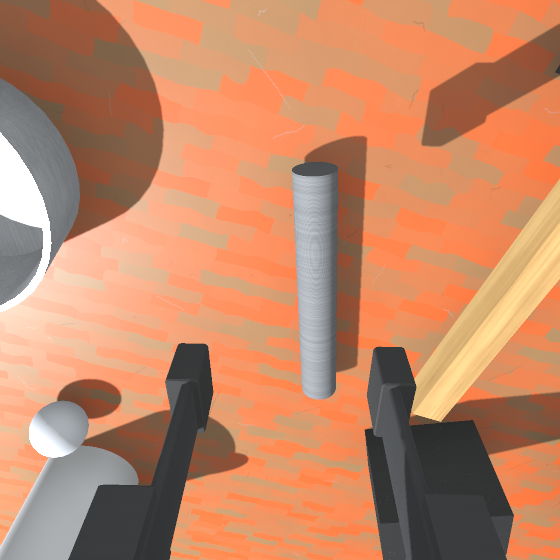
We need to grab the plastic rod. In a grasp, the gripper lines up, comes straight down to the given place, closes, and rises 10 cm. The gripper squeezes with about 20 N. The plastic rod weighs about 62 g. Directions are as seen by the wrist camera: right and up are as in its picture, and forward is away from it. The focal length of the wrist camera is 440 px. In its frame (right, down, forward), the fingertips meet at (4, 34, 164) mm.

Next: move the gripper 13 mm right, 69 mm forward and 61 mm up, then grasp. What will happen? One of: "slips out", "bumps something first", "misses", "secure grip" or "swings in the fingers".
slips out

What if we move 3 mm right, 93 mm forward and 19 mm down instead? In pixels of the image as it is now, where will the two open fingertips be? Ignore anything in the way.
(241, 369) and (342, 371)

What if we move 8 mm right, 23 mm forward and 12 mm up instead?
(237, 331) and (376, 333)
